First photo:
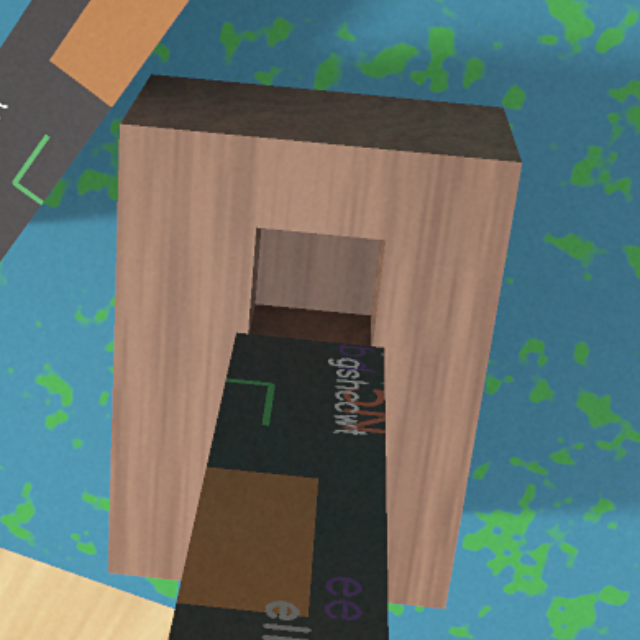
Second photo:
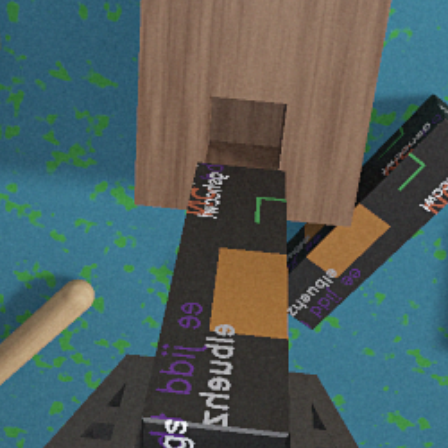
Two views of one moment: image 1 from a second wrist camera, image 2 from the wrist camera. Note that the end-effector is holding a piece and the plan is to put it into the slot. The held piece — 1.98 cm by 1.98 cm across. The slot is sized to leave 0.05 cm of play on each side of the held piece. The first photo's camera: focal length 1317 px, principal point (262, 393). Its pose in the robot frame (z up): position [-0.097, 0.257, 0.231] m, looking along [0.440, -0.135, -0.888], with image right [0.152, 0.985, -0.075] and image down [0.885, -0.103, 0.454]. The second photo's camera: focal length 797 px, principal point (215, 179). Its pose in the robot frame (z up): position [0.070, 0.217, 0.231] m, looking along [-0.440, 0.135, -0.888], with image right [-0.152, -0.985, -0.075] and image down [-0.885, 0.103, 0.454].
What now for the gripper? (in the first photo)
It's lined up and straight, so push it straight in.
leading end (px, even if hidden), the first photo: (303, 403)
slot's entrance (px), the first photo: (314, 293)
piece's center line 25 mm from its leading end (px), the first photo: (293, 501)
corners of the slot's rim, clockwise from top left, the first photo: (256, 227), (385, 240), (371, 357), (247, 344)
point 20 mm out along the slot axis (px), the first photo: (309, 345)
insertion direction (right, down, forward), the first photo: [0.07, -0.45, 0.89]
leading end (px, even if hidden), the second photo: (237, 204)
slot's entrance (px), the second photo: (244, 135)
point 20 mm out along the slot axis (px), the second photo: (241, 168)
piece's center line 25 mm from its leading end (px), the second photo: (231, 263)
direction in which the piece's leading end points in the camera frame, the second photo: [0.07, -0.45, 0.89]
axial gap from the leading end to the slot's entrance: 38.9 mm
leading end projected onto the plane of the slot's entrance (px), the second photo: (244, 135)
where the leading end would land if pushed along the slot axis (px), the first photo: (314, 293)
